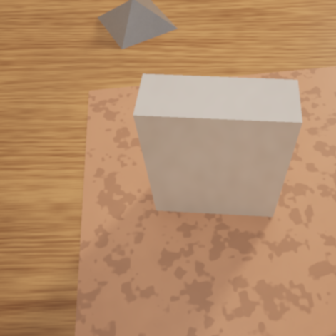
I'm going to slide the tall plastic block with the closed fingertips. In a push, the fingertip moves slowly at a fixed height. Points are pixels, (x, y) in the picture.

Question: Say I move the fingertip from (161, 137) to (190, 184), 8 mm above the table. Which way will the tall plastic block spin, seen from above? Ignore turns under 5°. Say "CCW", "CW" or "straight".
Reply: CCW

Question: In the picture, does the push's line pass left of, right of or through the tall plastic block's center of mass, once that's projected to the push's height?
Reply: Left of it

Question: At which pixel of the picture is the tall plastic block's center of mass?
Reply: (216, 154)

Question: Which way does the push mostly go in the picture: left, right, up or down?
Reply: down
